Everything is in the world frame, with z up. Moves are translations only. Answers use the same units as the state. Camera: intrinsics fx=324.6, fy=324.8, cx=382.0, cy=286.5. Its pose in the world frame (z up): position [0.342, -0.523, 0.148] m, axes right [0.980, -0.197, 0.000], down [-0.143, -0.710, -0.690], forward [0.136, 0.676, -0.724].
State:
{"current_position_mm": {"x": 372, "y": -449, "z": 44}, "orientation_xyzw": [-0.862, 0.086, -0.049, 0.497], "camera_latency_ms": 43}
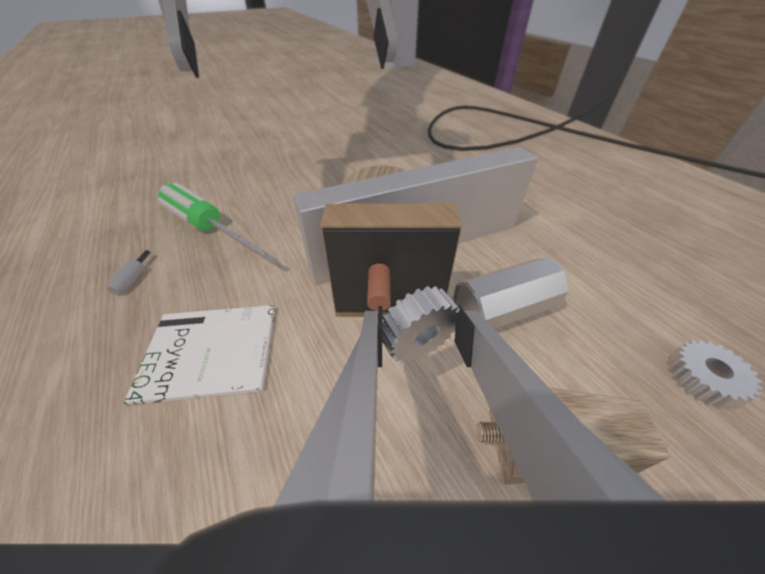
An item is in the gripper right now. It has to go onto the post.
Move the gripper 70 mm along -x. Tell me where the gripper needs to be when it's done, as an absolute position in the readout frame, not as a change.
{"x": 302, "y": -449, "z": 44}
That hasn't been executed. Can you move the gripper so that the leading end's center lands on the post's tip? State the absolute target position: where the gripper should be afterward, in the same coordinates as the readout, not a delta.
{"x": 361, "y": -434, "z": 37}
